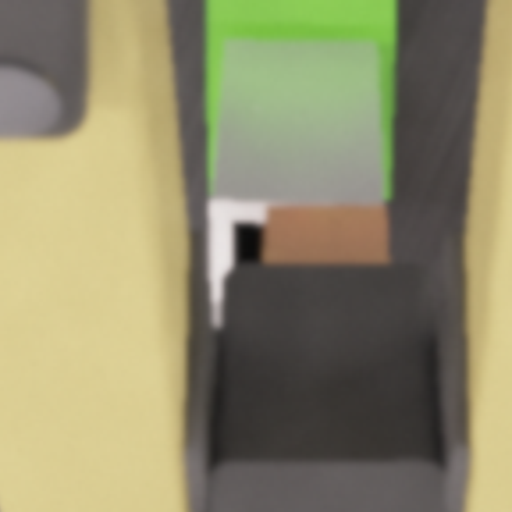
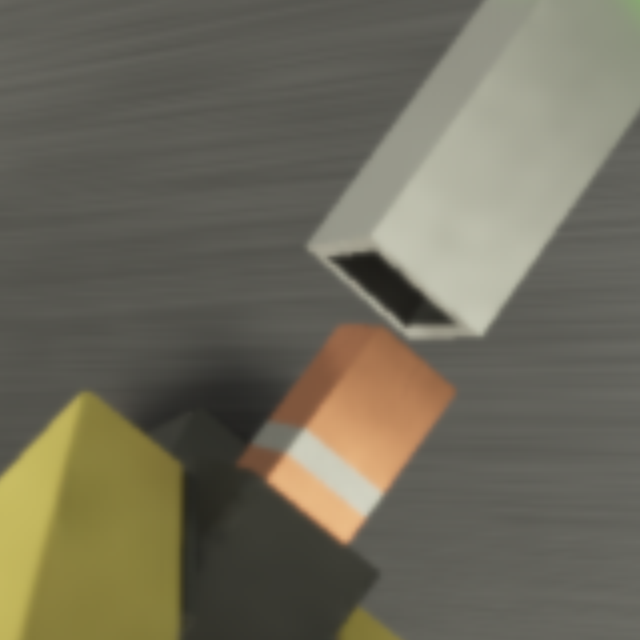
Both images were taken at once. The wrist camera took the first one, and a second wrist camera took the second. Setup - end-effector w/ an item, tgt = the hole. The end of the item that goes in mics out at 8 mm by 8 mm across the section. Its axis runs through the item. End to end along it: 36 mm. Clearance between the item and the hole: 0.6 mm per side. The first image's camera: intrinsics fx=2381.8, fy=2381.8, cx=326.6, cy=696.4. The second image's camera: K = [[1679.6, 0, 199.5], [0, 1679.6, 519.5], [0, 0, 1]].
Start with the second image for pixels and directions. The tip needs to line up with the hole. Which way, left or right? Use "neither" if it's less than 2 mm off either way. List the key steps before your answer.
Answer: Tip at (398, 355), hole at (391, 290)
Gap along the axis ≈ 5.0 mm
Pushed straight in, it lands at (435, 303)
Its miss has a component of 44.0 px right
Scale that way ≈ 12.83 px/mm
Offset = 44.0 / 12.83 = 3.4 mm
Final answer: left
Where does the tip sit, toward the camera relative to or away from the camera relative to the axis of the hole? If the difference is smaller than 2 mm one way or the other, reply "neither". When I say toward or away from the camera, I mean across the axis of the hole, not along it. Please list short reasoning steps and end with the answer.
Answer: The second image: tip at (398, 355), hole at (391, 290)
The first image: tip at (325, 255), hole at (296, 281)
Let g be the gap along the axis, d the offset away from the second image's camera, and s the offset to the right in the second image
s ≈ 3.4 mm
In the second image it looks 3.7 mm out along the axis: 0.95 g + 0.31 d = 3.7
In the first image it looks -1.7 mm out along the axis: 0.45 g + 0.83 d - 0.33 s = -1.7
Solving: g = 5.0 mm, d = -3.4 mm
Final answer: toward
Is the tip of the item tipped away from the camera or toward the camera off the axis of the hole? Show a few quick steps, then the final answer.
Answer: If it were straight, the item would be seen about 74° from end-on
It's seen about 77° from end-on
Its tail end leans 77 - 74 = 3° away from the camera, so its tip points toward the camera
Final answer: toward
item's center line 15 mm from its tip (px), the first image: (326, 376)
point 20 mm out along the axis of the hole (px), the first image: (293, 426)
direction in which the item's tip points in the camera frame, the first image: [0.00, -0.64, 0.77]
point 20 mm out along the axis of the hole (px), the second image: (245, 493)
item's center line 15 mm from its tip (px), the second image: (283, 512)
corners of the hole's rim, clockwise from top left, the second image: (325, 256), (375, 249), (458, 324), (405, 327)
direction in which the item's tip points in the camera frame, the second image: [0.59, -0.80, 0.08]
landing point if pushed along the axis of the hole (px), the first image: (325, 223)
